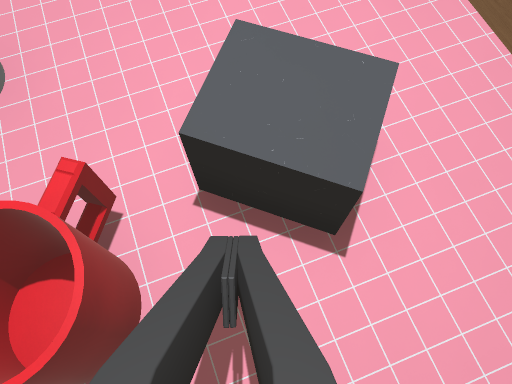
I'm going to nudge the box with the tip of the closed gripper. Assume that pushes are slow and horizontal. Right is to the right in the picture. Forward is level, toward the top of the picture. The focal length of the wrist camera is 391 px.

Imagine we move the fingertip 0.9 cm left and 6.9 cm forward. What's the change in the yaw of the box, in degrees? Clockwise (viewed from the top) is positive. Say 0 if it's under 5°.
25

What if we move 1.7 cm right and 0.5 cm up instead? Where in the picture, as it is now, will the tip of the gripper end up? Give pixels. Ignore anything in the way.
(274, 254)

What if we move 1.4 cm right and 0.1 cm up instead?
(266, 256)

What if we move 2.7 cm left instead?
(172, 256)

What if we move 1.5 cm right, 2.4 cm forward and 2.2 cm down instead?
(266, 219)
